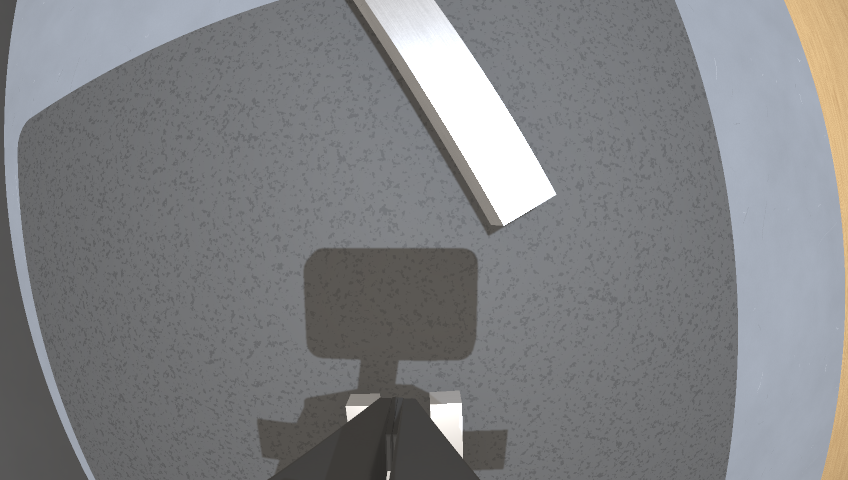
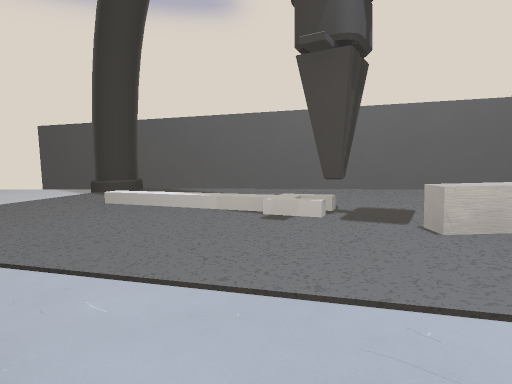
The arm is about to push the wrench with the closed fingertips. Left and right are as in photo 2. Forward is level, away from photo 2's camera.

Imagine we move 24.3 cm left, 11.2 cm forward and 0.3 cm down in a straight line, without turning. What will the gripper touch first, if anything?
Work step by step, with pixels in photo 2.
Path of the gripper's tip: (334, 179) to (118, 180)
Height above the table: 3.1 cm to 2.8 cm
Nothing is in the way.
Answer: Nothing
